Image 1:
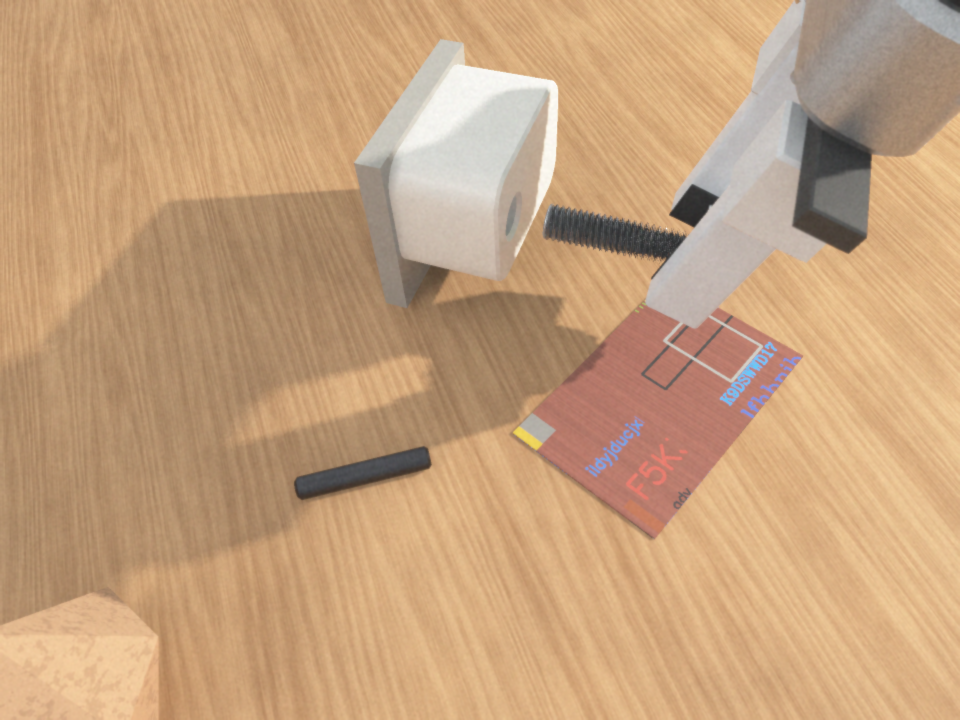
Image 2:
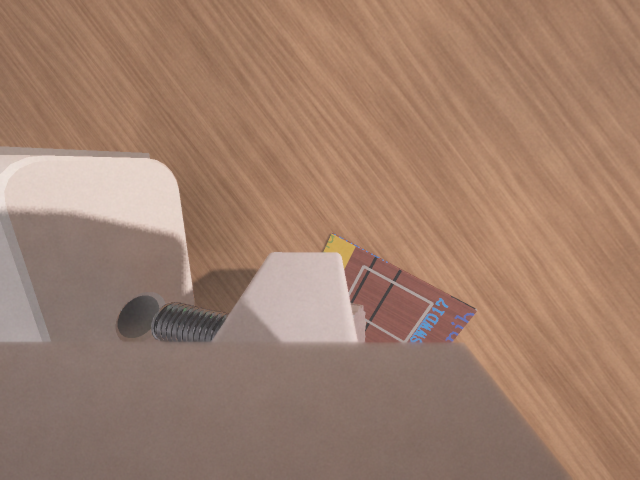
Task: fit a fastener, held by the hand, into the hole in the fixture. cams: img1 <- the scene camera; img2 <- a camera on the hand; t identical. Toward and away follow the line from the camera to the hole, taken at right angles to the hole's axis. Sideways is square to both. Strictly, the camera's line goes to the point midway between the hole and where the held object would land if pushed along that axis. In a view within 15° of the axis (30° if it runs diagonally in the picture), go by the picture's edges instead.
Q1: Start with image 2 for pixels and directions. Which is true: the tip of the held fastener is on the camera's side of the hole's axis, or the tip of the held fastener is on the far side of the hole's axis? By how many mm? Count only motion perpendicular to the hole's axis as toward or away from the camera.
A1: 0.8 mm to the camera's side

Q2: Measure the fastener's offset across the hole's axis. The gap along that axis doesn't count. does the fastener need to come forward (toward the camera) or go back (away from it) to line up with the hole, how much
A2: back, 0.8 mm

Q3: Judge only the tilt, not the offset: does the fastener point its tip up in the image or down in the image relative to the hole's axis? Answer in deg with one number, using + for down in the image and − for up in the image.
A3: 1.3
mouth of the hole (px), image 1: (514, 216)
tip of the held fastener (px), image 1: (547, 221)
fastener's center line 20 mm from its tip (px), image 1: (608, 233)
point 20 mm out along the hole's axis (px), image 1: (573, 229)
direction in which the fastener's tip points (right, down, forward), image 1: [-0.94, -0.24, 0.22]
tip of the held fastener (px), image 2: (168, 320)
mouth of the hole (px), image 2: (143, 317)
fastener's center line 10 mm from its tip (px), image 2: (193, 327)
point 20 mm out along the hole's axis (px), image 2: (191, 331)
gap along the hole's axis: 10.9 mm
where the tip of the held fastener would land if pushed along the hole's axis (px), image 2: (142, 313)
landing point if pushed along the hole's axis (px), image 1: (515, 214)
